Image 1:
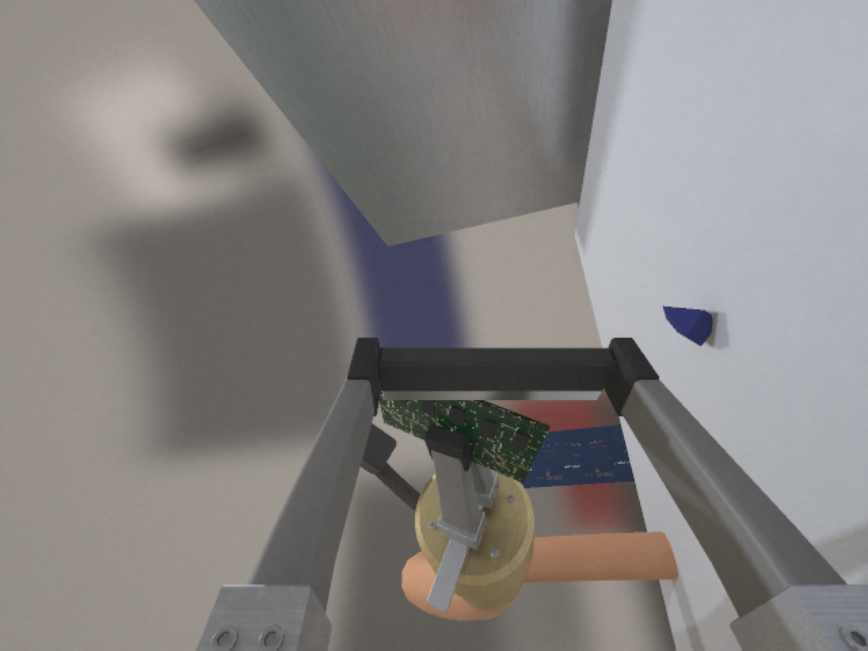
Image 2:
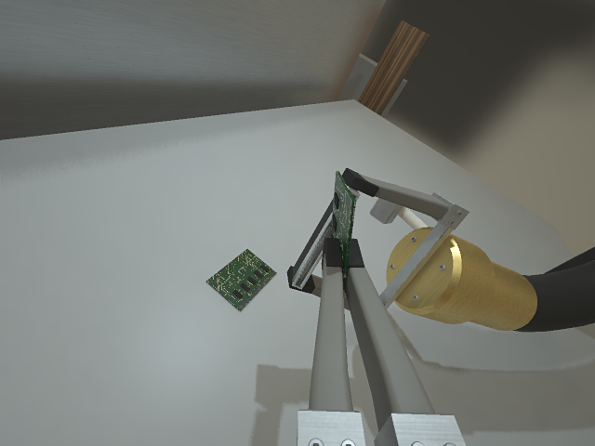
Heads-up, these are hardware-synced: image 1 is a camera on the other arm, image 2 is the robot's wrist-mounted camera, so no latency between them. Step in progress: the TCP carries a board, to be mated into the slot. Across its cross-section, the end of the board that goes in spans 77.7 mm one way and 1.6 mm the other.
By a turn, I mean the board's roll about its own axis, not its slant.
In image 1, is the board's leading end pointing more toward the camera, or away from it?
toward
